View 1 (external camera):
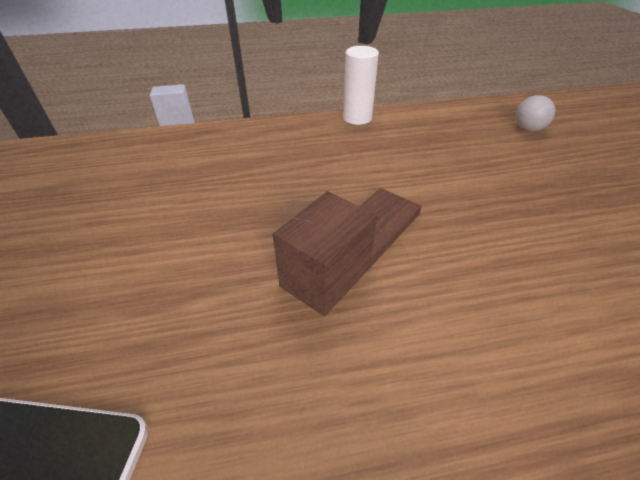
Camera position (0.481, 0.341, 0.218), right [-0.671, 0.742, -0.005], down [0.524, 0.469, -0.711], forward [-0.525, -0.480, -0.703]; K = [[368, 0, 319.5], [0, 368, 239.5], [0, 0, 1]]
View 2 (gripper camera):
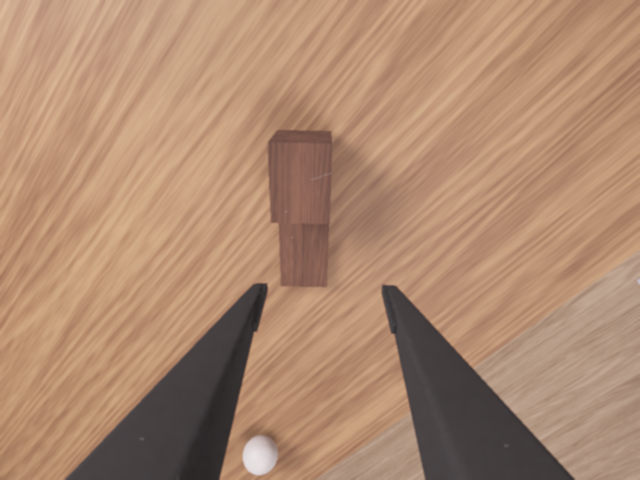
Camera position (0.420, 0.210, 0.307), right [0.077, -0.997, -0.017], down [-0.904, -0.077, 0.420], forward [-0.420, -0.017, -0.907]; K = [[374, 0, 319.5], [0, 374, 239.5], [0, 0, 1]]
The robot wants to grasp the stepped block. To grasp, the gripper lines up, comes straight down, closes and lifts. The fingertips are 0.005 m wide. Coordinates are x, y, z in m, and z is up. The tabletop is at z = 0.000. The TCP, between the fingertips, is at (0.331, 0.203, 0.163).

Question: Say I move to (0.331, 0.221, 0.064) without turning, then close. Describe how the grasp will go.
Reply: The fingers miss it, and close on air.

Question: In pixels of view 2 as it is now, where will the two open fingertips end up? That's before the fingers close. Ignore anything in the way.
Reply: (262, 207) and (336, 208)

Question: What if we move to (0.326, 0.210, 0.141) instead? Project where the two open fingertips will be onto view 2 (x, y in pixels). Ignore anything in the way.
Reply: (260, 270) and (360, 271)

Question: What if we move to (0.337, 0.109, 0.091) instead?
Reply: (435, 227) and (517, 228)

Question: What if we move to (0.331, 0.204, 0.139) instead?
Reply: (274, 261) and (374, 262)

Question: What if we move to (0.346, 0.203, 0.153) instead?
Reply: (271, 245) and (383, 246)

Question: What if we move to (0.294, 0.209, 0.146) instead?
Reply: (260, 326) and (356, 327)

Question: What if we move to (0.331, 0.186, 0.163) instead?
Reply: (307, 289) and (420, 291)

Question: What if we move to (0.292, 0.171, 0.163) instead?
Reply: (331, 358) and (435, 359)

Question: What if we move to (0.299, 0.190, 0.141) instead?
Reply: (297, 315) and (391, 316)
